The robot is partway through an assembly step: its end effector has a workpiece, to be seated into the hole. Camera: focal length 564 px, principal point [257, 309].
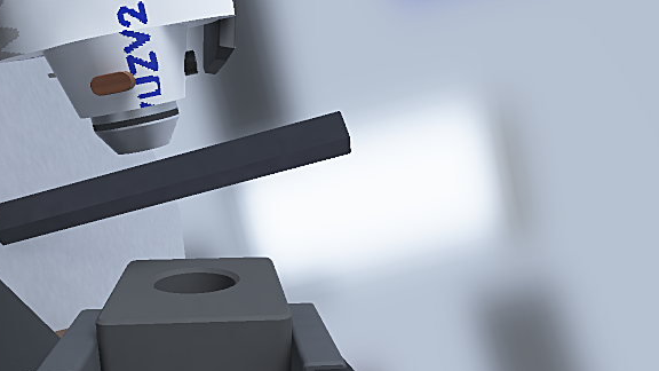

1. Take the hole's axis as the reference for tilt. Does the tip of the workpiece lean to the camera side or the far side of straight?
It leans to the far side, by 2.6°.
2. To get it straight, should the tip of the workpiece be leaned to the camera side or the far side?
Lean it 2.6° to the camera side.
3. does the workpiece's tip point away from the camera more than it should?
yes
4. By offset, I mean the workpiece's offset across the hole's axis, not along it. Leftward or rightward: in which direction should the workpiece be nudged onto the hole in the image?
Rightward
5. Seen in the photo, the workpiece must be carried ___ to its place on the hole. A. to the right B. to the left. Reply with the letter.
A
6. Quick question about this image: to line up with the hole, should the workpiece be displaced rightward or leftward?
It should be displaced rightward.
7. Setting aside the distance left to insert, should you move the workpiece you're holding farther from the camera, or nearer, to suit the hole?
Nearer
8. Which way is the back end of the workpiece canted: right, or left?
It's canted left.
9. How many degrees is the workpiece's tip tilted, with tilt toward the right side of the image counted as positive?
10.4°
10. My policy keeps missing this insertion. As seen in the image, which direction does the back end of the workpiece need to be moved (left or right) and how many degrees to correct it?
Right, 10.4 degrees
